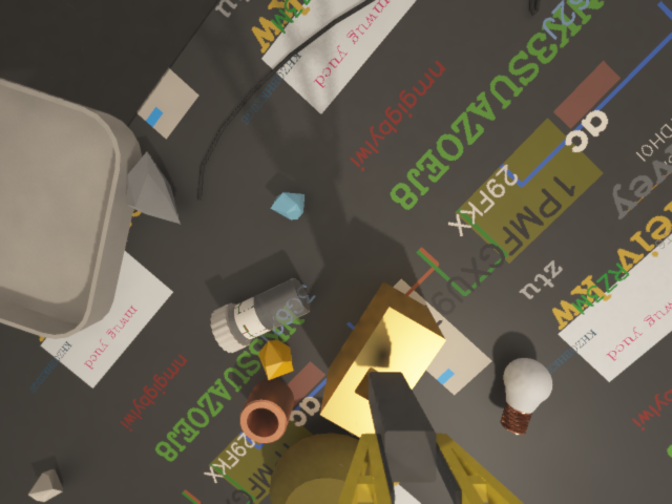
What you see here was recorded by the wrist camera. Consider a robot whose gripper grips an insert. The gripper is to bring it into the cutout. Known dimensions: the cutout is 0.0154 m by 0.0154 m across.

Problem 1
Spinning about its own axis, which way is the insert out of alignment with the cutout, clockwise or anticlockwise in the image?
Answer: It's out anticlockwise.

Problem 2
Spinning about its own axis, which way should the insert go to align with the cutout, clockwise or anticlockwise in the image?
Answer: It should go clockwise.

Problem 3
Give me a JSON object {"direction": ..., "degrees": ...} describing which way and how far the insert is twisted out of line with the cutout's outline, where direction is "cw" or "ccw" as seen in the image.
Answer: {"direction": "ccw", "degrees": 30}

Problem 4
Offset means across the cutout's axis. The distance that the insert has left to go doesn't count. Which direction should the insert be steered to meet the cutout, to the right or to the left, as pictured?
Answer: It should be steered to the left.

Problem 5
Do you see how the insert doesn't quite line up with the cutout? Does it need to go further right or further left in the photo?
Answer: It needs to go further left.

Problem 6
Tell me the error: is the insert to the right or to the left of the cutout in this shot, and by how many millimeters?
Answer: To the right, 4 millimeters

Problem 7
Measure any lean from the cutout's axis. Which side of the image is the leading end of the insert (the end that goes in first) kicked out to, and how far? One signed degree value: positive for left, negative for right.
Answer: 5°

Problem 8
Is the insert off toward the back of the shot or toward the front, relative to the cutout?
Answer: Toward the front

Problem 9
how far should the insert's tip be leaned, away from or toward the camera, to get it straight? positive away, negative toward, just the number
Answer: -10°

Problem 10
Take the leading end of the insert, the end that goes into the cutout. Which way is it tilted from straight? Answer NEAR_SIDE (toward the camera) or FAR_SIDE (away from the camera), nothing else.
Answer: FAR_SIDE
